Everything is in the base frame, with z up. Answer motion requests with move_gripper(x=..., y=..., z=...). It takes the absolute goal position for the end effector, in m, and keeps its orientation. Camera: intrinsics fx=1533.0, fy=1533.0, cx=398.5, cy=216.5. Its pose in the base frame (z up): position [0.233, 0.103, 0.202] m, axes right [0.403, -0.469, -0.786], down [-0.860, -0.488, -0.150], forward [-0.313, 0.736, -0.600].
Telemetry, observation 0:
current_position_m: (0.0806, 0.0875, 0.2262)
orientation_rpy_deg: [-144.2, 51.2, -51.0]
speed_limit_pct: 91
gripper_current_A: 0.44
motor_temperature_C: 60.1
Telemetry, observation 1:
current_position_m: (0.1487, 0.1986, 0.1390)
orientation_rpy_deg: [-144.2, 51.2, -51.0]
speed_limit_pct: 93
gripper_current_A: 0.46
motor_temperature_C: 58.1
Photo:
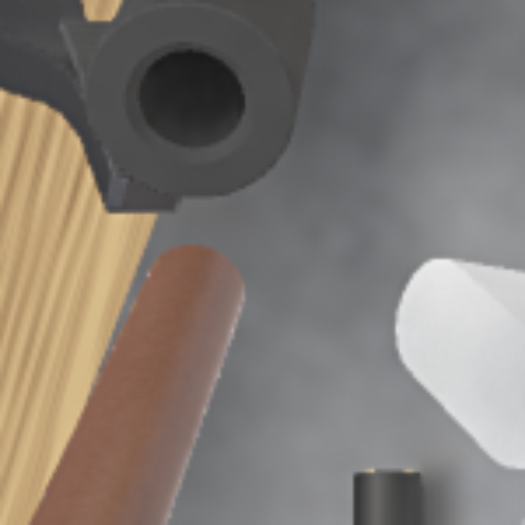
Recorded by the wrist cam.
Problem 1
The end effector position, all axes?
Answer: (0.1487, 0.1986, 0.1390)
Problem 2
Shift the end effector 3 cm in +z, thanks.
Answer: move_gripper(x=0.1487, y=0.1986, z=0.1690)
